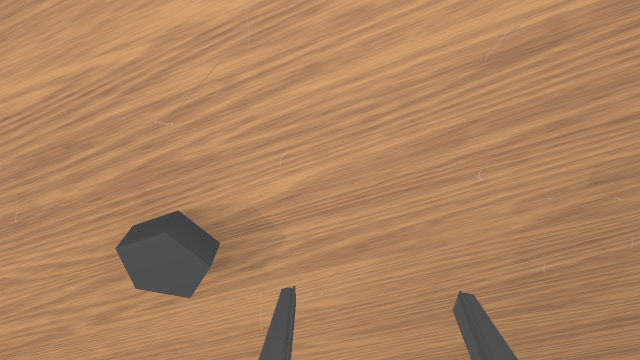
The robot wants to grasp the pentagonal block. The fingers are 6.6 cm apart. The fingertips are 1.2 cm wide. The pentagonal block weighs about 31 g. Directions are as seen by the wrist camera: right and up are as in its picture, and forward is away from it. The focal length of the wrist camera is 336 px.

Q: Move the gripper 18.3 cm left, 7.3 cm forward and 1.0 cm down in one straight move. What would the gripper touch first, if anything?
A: The pentagonal block

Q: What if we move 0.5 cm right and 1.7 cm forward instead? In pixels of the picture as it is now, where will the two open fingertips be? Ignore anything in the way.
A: (309, 283) and (452, 287)

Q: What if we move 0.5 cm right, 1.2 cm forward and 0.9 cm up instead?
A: (309, 266) and (456, 271)
